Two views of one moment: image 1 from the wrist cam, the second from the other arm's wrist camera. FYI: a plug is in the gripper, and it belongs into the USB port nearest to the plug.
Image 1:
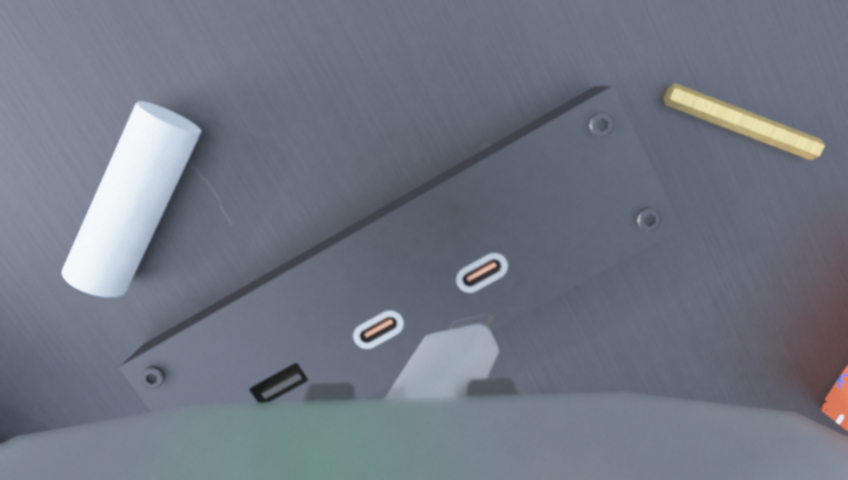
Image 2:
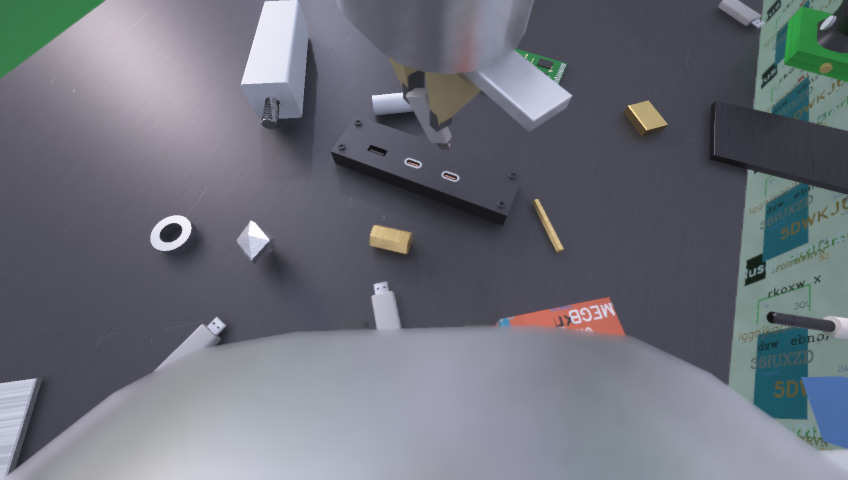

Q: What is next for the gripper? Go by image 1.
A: Swing the plug's back end 25 deg to the right and 6 deg toward the viewer, pivoting on its tip. Twist it 5 deg anticlockwise, as seen from its back end. Move the plug 4 mm to the right and 1 mm toward the viewer. Then slide it straight in.
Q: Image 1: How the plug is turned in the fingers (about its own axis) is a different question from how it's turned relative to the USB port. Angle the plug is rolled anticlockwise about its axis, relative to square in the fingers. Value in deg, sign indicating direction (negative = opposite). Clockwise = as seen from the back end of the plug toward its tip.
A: 26
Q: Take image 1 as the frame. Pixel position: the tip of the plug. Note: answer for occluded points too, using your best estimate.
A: (473, 321)
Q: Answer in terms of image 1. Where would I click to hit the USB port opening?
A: (481, 272)
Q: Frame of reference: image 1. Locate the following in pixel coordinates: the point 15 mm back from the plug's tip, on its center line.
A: (445, 373)
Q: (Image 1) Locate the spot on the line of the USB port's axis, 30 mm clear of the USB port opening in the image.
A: (501, 324)
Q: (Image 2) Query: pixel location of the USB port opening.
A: (450, 176)
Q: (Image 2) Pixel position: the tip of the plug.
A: (445, 148)
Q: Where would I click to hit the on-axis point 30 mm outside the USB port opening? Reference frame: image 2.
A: (453, 143)
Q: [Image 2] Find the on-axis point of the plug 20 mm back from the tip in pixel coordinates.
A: (431, 120)
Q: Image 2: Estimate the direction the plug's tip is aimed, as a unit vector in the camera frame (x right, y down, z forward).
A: [0.41, 0.54, 0.74]
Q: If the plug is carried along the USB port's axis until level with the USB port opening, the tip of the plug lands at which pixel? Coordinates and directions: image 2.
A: (444, 173)
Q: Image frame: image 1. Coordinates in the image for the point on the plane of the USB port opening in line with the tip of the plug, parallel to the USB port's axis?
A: (462, 281)
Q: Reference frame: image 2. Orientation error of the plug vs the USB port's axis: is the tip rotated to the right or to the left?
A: Right
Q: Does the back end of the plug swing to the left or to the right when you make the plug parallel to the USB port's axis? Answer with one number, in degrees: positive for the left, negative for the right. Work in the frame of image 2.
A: -25
